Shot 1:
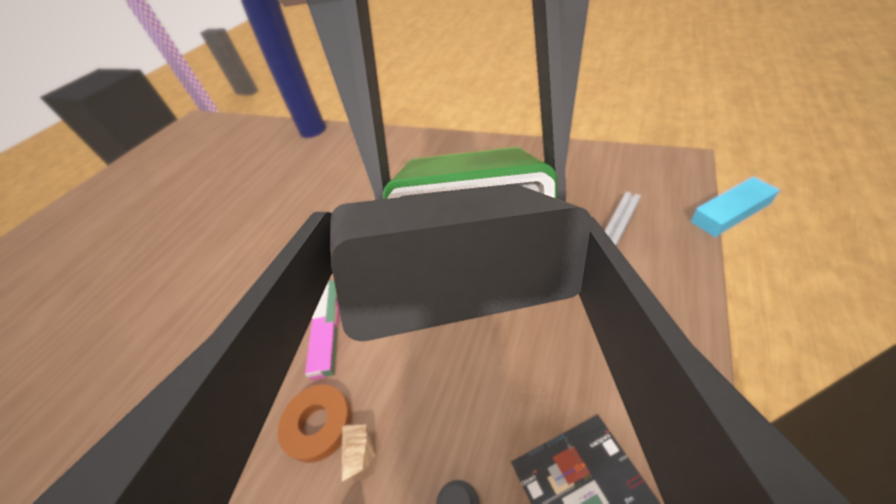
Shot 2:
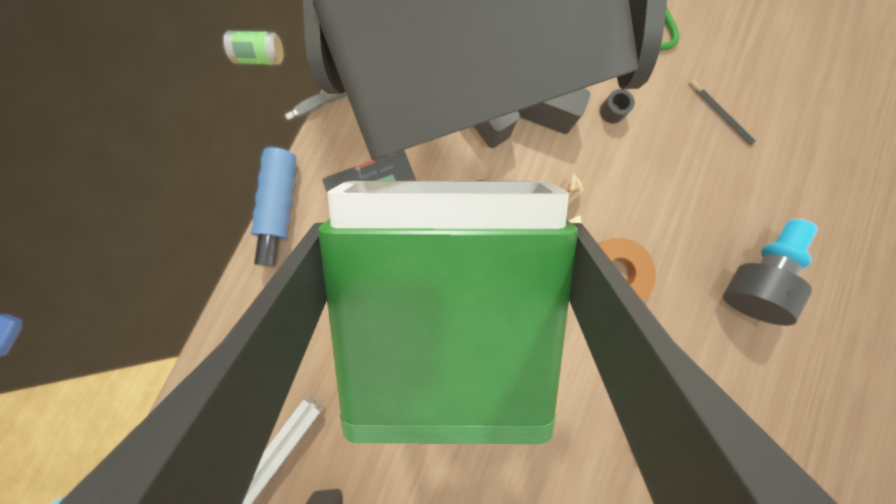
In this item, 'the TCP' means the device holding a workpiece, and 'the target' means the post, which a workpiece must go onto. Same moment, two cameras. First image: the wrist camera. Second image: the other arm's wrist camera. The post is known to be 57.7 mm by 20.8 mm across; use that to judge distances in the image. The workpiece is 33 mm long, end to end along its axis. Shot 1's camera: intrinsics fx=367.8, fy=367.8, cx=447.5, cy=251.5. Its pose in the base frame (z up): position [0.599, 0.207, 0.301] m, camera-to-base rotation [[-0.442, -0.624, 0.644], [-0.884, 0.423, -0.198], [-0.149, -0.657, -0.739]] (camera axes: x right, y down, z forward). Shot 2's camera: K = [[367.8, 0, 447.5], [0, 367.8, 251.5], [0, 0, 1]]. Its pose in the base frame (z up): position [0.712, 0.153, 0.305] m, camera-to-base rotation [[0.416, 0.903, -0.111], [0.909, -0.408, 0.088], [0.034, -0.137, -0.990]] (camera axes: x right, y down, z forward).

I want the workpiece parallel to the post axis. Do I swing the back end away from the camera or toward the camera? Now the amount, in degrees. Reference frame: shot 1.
away, 1°

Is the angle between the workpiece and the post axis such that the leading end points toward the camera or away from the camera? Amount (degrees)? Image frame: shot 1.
away, 1°

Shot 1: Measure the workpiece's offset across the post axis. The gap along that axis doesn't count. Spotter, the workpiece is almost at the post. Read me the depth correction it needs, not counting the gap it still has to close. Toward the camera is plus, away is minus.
+1.2 mm

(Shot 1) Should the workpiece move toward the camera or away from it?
toward

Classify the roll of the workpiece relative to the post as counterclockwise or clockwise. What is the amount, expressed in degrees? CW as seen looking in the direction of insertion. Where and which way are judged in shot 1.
clockwise, 3°

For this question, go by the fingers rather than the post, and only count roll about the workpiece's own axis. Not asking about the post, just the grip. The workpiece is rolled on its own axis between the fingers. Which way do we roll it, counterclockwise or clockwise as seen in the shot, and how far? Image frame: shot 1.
Clockwise, 4°

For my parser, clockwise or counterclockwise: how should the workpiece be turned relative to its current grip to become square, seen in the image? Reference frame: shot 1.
clockwise

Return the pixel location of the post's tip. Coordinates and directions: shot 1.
[471, 214]

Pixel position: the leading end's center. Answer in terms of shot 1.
[436, 231]

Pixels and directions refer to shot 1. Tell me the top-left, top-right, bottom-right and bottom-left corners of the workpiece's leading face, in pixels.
[327, 205], [526, 182], [524, 252], [341, 283]

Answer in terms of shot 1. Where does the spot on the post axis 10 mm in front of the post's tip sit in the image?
[472, 222]

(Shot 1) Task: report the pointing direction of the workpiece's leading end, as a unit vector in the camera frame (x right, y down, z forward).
[-0.29, -0.33, 0.90]

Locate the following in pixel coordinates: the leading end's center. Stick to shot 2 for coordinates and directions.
[495, 118]

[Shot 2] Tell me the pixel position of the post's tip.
[448, 187]

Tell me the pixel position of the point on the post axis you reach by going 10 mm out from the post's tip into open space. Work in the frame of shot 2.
[448, 146]

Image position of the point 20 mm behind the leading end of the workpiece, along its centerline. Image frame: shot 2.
[471, 29]

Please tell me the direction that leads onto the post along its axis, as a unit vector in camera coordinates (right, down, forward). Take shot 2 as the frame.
[0.00, 0.94, 0.33]

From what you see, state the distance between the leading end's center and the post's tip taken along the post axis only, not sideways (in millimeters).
16.7 mm

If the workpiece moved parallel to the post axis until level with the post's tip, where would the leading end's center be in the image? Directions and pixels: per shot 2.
[492, 187]

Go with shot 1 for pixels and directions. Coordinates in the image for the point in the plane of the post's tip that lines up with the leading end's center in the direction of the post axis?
[439, 216]

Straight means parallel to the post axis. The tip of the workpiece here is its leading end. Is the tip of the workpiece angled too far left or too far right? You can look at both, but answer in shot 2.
Too far right

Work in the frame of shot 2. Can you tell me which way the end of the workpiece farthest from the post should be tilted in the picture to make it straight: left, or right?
Right
